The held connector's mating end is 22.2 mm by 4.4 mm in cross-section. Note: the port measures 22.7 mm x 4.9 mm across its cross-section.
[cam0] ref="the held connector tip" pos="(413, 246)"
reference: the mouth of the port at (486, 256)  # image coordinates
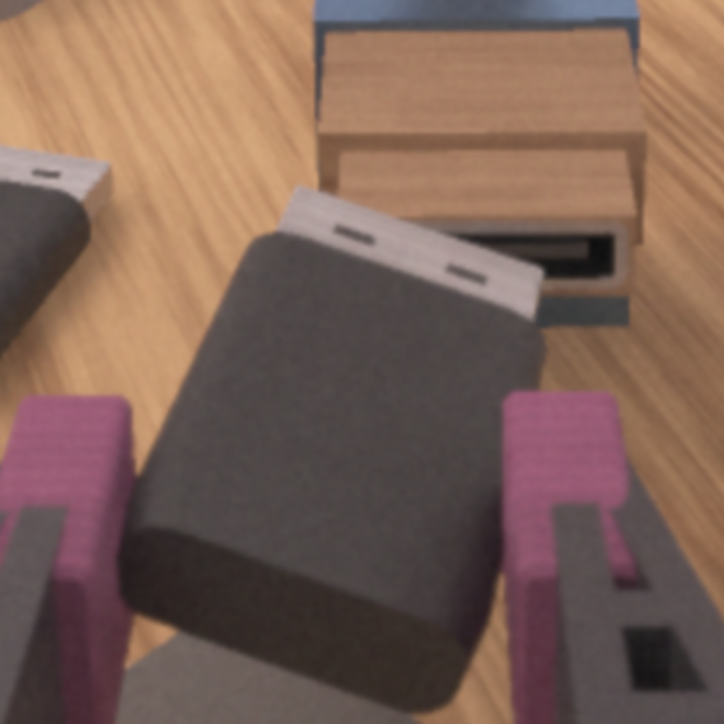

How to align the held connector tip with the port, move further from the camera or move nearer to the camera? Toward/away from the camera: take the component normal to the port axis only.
Further
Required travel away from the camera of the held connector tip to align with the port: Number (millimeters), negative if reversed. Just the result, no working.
4.1
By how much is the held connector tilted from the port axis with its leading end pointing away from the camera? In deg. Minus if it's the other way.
1.7
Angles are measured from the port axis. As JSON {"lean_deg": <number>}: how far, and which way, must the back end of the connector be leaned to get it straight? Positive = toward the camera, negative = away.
{"lean_deg": -1.7}
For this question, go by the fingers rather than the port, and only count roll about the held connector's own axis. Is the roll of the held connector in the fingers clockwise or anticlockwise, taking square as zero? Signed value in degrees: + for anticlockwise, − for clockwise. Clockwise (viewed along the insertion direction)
-16.5
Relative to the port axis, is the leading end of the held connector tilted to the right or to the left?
Right
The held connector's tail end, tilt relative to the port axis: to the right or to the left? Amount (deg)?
Left, 10.2°
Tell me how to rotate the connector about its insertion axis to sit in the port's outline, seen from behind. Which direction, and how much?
Counterclockwise, 16.3 degrees
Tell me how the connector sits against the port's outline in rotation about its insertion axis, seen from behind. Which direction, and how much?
Clockwise, 16.3 degrees
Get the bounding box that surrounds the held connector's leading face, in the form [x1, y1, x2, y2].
[284, 182, 545, 310]
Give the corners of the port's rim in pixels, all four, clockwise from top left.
(356, 232), (616, 231), (614, 278), (357, 280)
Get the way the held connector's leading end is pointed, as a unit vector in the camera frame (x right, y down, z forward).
[0.19, -0.37, 0.91]
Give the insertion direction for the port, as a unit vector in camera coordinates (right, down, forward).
[0.01, -0.40, 0.92]
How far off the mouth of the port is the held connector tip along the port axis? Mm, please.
4.4 mm
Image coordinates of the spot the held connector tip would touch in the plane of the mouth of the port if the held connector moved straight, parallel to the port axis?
(413, 218)
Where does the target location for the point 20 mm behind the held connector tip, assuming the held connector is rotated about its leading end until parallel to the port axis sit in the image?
(413, 391)
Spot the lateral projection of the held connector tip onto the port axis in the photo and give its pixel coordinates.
(488, 284)
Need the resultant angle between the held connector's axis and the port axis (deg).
10.4°
